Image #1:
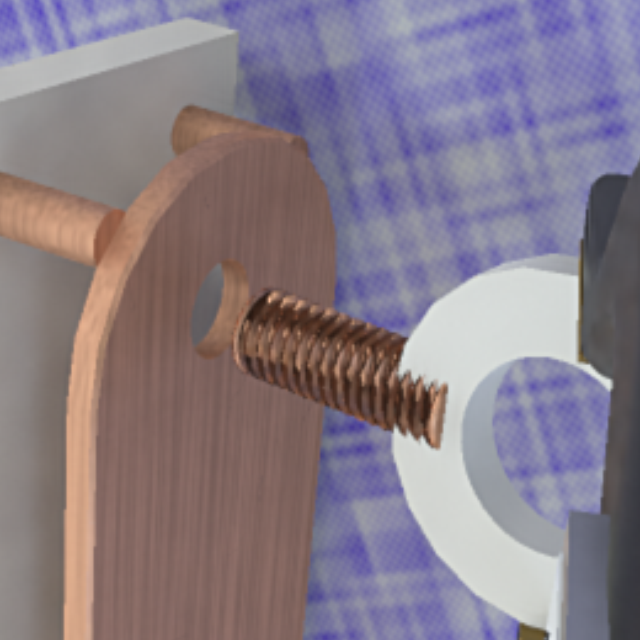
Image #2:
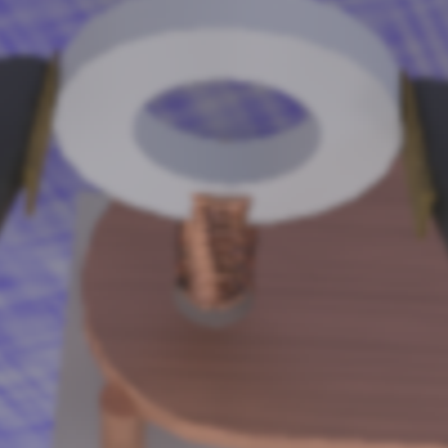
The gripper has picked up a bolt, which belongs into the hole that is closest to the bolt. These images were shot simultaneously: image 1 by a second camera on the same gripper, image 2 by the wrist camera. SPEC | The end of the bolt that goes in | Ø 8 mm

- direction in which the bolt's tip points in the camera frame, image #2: [-0.02, 0.51, 0.86]
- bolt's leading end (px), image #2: (214, 277)
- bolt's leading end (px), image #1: (258, 330)
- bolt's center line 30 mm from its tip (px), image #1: (561, 448)

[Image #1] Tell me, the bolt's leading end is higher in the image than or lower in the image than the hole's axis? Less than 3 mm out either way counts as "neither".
neither

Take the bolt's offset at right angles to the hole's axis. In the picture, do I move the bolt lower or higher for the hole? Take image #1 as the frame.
Move it higher in the picture.
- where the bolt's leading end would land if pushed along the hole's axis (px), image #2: (211, 304)
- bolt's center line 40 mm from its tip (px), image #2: (233, 46)
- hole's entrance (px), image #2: (214, 290)
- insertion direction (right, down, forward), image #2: [-0.03, 0.59, 0.81]
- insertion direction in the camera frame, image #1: [-0.90, -0.33, 0.30]

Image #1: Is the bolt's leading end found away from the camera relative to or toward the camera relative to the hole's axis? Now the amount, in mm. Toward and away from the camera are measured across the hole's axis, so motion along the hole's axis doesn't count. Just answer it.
toward, 1.7 mm

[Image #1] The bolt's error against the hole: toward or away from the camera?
Toward
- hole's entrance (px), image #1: (220, 309)
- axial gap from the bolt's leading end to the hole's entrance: 5.1 mm
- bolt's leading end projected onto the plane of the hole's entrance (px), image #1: (208, 313)
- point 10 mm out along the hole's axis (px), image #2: (218, 236)
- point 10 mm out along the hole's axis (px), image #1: (319, 342)

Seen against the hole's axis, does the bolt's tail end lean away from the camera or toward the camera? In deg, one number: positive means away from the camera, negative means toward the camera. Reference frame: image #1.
-5

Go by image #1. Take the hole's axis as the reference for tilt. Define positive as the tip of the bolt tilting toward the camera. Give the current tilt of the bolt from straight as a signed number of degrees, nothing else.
-5

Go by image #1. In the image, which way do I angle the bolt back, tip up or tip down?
Tip down

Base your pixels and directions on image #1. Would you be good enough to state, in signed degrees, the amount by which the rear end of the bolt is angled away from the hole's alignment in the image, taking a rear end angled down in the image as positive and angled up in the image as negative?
+3°

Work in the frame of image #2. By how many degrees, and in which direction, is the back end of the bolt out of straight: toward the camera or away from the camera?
6°, toward the camera

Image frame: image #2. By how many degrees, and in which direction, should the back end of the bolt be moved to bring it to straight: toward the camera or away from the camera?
6°, away from the camera
